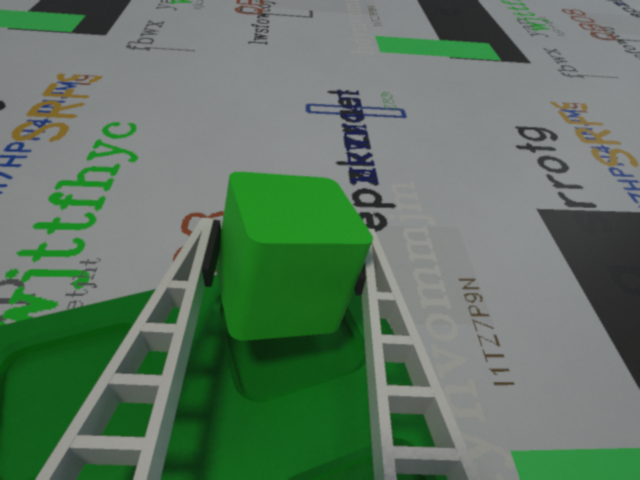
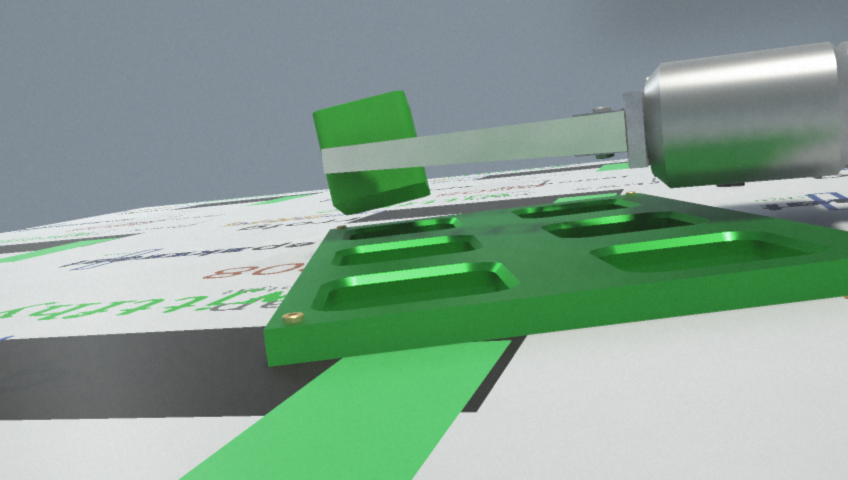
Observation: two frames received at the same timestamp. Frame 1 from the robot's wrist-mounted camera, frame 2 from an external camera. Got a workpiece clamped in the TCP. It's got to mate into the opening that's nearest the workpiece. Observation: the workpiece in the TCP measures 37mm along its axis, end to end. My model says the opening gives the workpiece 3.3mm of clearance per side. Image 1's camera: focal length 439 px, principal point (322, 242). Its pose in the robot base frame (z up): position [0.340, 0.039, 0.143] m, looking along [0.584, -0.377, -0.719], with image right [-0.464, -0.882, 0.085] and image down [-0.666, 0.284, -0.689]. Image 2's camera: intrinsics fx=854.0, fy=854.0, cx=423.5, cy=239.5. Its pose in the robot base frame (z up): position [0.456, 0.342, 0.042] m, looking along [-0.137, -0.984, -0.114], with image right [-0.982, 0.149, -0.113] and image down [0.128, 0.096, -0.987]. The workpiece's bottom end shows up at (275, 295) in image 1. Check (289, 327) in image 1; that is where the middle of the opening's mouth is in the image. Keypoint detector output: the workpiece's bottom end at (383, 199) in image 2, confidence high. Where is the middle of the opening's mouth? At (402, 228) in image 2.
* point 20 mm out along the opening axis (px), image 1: (291, 293)
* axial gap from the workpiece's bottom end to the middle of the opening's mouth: 13 mm
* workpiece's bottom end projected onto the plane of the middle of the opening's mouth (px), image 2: (387, 230)
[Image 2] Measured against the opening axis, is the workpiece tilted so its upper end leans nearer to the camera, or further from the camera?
further
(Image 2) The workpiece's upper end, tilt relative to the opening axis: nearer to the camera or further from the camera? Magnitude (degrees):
further, 13.0°
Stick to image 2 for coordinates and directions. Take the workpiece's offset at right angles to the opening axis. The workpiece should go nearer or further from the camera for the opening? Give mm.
Further, 3 mm.
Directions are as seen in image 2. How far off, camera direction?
3 mm too close to the camera.
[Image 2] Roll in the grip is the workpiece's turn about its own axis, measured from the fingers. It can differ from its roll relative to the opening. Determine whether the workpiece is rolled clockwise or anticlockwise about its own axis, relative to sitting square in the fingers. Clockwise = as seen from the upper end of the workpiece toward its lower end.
anticlockwise
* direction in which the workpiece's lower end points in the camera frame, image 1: [-0.25, 0.79, 0.56]
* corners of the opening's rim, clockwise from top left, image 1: (215, 295), (322, 268), (369, 361), (245, 402)
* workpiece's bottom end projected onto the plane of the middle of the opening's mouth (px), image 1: (275, 316)
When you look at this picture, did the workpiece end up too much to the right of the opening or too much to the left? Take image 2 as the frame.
left
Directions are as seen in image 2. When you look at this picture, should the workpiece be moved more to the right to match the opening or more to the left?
right
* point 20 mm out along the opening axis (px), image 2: (396, 179)
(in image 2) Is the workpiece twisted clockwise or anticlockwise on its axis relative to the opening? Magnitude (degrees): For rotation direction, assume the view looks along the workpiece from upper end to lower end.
clockwise, 4.8°
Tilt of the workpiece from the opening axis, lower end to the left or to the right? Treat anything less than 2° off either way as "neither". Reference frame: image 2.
right
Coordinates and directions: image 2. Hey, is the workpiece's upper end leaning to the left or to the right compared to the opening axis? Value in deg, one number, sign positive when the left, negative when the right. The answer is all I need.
+6.3
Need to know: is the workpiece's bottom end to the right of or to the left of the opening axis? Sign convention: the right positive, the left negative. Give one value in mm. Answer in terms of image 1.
-5
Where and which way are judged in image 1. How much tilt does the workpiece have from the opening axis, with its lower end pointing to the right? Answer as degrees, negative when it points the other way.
-9.9
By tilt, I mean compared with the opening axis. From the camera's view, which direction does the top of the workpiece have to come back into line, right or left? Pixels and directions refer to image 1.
Left
